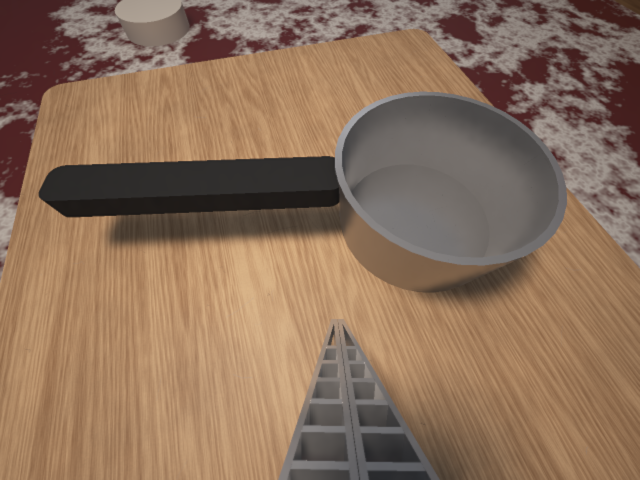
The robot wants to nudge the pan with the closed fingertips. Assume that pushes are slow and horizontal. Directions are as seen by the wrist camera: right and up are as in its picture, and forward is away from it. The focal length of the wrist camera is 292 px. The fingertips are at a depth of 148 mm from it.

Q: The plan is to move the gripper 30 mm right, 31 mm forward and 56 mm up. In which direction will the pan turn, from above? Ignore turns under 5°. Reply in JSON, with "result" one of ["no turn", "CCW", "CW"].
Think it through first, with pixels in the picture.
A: The push goes from (337, 322) to (382, 217).
In the picture, it goes mostly up.
The center of mass is at (404, 201). Projected to the push's height, it's at (399, 213).
The push's line passes left of the center of mass.
Pushing up, left of the center of mass, turns it clockwise.
Answer: {"result": "CW"}
